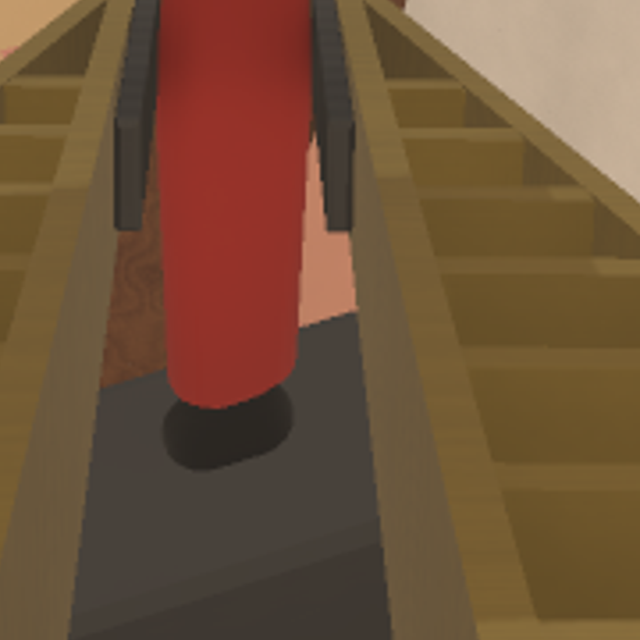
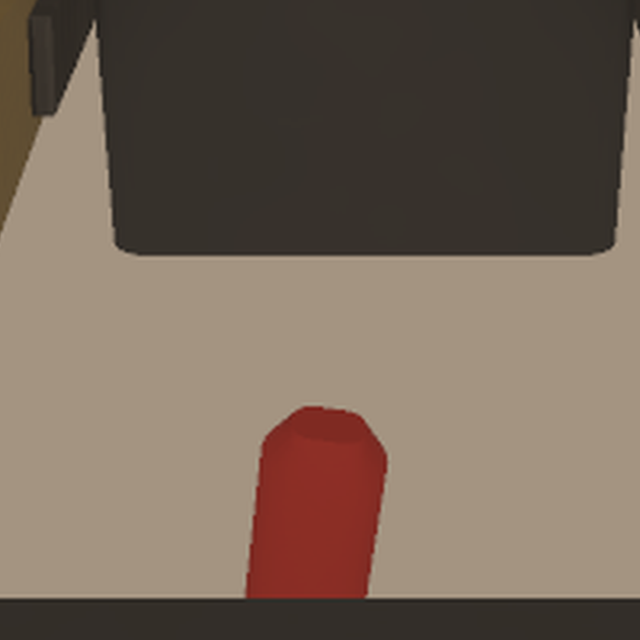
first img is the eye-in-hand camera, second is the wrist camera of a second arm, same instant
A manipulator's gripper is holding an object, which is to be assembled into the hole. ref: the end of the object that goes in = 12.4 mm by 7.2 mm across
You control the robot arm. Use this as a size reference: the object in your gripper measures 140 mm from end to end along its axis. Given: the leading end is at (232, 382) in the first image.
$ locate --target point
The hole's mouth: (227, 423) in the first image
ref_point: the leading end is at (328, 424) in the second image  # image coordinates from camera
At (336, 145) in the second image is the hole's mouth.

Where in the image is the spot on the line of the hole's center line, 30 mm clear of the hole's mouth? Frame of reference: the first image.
(196, 292)
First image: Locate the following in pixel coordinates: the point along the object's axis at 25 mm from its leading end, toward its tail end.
(233, 247)
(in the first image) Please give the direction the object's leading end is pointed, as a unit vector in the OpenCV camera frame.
[0.00, 0.62, 0.79]
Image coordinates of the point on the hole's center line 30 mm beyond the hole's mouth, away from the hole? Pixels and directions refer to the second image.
(338, 382)
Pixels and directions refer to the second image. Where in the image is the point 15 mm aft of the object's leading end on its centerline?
(314, 532)
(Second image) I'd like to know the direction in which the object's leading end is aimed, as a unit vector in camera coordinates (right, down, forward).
[0.11, -0.87, -0.49]
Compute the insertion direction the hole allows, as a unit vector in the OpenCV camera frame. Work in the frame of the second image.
[0.00, -0.87, -0.49]
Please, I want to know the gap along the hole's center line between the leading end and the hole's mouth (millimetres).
27
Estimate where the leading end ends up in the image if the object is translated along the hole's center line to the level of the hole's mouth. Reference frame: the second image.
(325, 206)
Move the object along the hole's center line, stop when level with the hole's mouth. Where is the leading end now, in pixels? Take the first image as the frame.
(257, 493)
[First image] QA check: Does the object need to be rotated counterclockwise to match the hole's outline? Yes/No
No
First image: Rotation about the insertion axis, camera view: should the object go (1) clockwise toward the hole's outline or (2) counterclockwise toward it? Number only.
1
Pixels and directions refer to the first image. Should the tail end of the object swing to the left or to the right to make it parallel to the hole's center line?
left
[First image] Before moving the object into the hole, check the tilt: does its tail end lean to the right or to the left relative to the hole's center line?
right
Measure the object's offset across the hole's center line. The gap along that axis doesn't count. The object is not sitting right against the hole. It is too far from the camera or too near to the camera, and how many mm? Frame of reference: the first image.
Too near to the camera, by 9 mm.
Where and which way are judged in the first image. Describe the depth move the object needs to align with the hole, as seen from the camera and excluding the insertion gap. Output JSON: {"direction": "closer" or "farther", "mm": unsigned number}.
{"direction": "farther", "mm": 9}
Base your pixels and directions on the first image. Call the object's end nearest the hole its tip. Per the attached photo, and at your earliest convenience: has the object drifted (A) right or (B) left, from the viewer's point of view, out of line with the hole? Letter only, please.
A
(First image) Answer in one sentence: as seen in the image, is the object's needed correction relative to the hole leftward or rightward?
Its needed correction is leftward.
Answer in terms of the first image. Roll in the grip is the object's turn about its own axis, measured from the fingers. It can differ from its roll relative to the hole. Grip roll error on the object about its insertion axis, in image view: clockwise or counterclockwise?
counterclockwise
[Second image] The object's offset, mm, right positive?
-1 mm
